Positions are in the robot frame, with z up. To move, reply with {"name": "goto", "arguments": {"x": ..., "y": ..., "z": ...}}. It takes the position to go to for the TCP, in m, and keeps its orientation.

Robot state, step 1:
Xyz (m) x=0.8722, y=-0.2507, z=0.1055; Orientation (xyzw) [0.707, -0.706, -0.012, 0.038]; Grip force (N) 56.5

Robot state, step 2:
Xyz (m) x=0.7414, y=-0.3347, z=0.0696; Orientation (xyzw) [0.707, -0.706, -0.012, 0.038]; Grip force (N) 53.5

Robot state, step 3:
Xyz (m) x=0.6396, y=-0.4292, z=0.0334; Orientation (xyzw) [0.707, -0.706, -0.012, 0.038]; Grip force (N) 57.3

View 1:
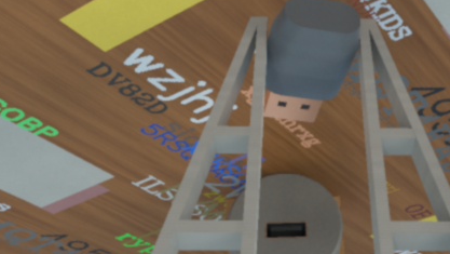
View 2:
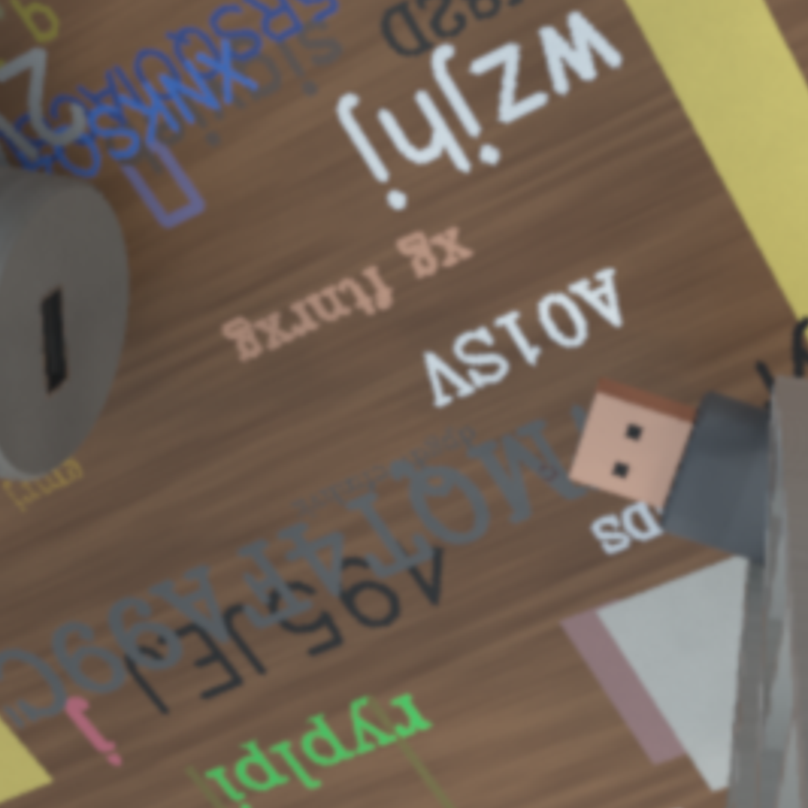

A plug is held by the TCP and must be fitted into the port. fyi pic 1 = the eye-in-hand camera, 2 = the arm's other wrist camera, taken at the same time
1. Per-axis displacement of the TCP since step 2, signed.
x=-0.1018, y=-0.0945, z=-0.0362
